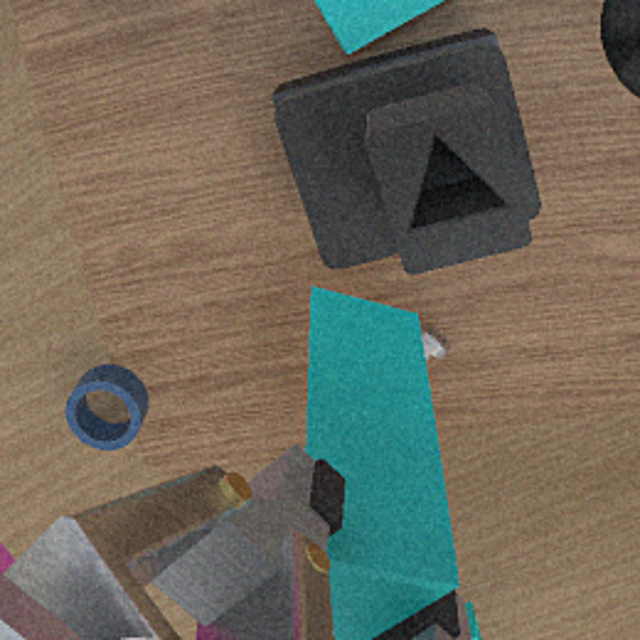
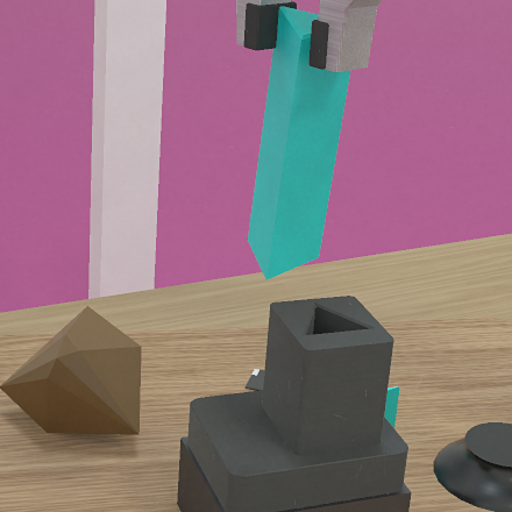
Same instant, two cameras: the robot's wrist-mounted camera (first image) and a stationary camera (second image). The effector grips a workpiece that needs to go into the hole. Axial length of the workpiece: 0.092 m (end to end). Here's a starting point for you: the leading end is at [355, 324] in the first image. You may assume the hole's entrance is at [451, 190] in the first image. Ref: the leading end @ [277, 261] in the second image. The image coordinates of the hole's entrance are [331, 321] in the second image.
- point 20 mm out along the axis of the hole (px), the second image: [336, 275]

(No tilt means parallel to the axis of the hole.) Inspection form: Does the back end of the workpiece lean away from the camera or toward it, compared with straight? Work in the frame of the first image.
The back end leans 8° away from the camera.

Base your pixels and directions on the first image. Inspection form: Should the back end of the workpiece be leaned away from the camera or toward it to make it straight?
The back end should be leaned 8° toward the camera.

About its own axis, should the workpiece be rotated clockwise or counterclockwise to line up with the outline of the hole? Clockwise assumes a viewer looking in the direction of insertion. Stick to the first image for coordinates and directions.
clockwise
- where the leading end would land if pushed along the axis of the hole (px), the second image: [269, 349]

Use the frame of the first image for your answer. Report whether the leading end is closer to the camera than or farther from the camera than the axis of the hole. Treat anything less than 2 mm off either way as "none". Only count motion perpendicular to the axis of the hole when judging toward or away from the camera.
farther

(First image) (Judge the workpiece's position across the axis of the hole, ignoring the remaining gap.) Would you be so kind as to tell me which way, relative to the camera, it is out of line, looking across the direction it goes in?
Away from the camera
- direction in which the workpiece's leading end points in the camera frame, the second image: [-0.17, 0.84, 0.51]
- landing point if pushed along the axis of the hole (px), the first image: [357, 276]
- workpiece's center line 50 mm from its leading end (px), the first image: [361, 449]
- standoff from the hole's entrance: 36.1 mm

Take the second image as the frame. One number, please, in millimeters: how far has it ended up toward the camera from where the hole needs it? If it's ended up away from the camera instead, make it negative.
+28.5 mm

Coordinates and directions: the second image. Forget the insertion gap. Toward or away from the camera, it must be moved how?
Away from the camera
